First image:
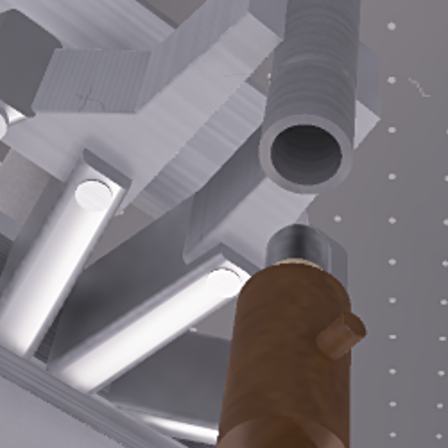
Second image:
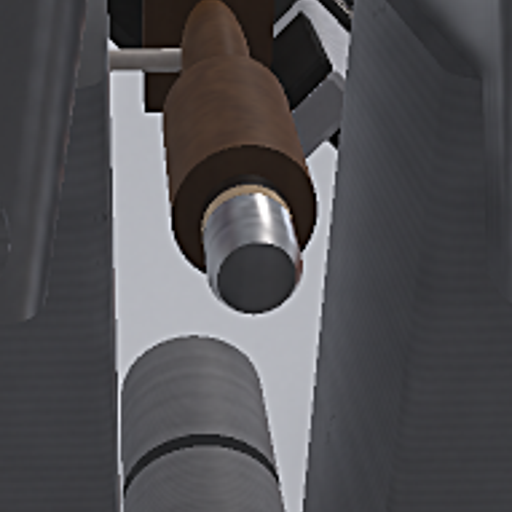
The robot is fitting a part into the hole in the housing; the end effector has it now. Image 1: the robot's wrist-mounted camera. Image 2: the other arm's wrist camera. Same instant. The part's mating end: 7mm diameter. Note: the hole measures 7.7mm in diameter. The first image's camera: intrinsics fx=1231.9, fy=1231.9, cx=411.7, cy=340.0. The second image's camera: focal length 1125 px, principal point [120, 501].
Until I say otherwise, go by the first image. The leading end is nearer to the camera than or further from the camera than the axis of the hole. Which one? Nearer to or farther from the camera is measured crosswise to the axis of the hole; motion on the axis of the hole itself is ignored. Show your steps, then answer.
The first image: leading end at [299, 245], hole at [306, 155]
The second image: leading end at [256, 279], hole at [191, 396]
Let g be the gap along the axis, d the offset away from the first image's camera, and s the offset to the right in the first image
s ≈ 0.2 mm
In the first image it looks 9.7 mm out along the axis: 0.54 g + 0.84 d = 9.7
In the second image it looks 5.5 mm across the axis (right is positive): 0.66 d + 0.75 s = 5.5
Solving: g = 5.4 mm, d = 8.1 mm
Final answer: further
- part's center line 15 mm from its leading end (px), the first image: [292, 335]
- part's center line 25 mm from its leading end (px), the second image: [230, 149]
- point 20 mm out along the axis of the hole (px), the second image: [178, 267]
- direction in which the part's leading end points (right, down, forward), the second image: [0.00, 0.62, -0.79]
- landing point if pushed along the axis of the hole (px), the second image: [264, 315]
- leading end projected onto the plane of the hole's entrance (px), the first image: [301, 217]

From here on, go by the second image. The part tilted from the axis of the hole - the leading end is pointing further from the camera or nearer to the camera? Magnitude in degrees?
nearer, 1 deg
